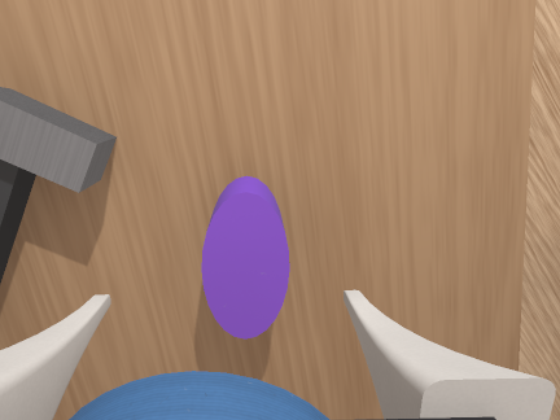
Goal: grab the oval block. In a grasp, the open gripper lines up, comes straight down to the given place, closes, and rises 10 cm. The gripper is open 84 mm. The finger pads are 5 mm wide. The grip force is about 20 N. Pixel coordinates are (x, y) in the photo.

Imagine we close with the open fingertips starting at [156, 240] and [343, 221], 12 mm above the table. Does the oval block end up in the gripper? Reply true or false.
true
